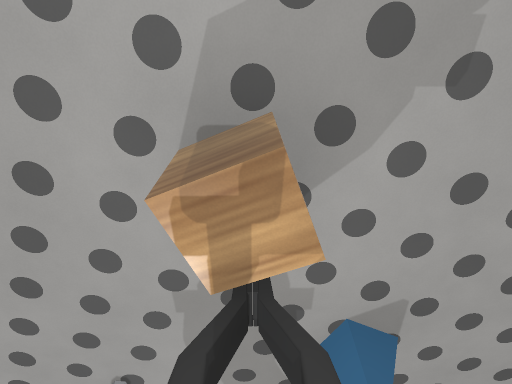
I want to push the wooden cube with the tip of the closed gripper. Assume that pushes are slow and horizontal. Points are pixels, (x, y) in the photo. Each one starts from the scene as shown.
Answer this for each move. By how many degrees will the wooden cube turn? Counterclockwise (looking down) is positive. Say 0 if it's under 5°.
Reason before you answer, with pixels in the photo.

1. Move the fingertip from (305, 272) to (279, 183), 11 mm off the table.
Center of mass: (243, 198)
Looking along the push, its line passes 16 mm right of the center of mass.
Pushing on the right turns it counterclockwise.
Answer: 17

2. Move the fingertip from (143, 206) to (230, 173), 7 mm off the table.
Center of mass: (243, 198)
Looking along the push, its line passes 6 mm left of the center of mass.
Pushing on the left turns it clockwise.
Answer: -22

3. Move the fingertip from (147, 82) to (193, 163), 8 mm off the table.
Center of mass: (243, 198)
Looking along the push, its line passes 16 mm right of the center of mass.
Pushing on the right turns it counterclockwise.
Answer: 12
